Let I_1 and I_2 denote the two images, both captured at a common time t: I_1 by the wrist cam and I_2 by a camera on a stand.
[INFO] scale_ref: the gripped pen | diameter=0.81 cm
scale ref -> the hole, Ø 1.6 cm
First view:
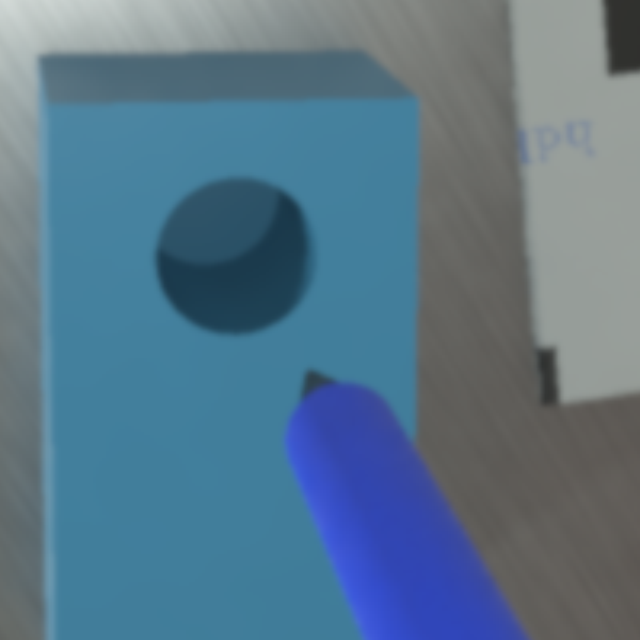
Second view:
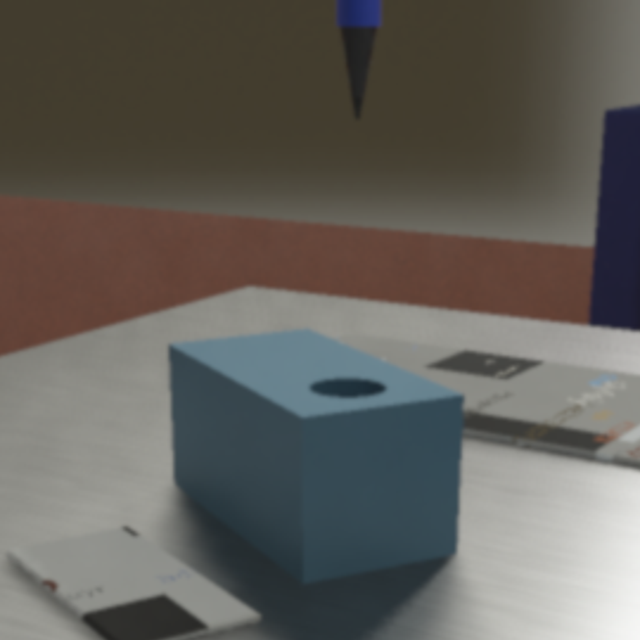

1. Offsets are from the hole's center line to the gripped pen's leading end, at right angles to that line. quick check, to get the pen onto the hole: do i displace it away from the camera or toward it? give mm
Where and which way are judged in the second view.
away from the camera, 2.4 mm
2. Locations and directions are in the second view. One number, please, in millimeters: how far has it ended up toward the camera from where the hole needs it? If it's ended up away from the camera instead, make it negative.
+2.4 mm
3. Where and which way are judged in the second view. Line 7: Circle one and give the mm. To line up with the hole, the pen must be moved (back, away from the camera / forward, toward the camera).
Back, away from the camera, 2.4 mm
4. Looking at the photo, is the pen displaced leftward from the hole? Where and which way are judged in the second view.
No
